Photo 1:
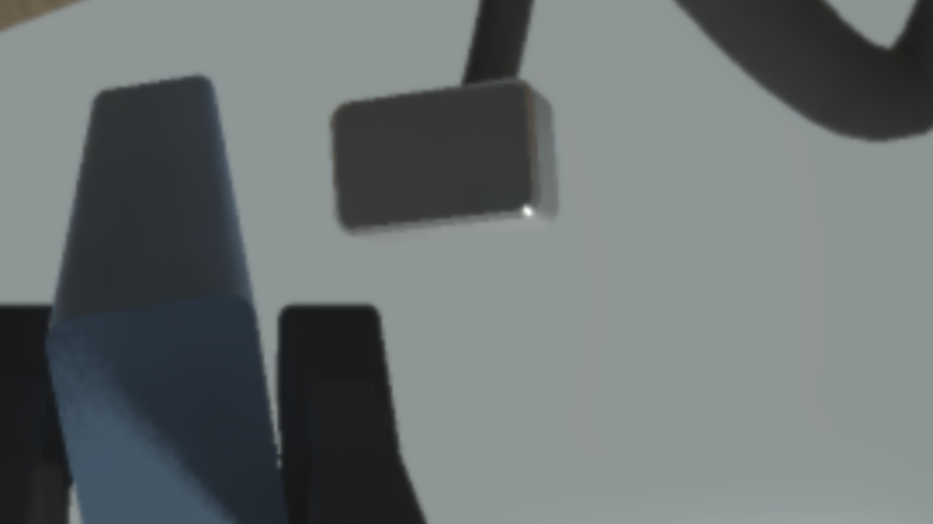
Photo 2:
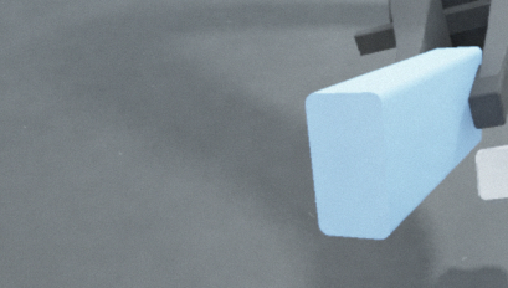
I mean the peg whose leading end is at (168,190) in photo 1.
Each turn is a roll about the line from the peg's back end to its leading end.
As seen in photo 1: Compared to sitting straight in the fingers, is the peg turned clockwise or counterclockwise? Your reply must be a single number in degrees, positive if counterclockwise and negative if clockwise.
+9
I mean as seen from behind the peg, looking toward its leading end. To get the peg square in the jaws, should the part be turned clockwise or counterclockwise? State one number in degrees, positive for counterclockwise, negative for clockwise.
-9
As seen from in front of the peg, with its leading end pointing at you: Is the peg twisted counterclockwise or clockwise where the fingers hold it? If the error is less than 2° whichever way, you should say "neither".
clockwise
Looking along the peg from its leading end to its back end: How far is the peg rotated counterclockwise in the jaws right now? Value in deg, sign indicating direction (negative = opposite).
-9
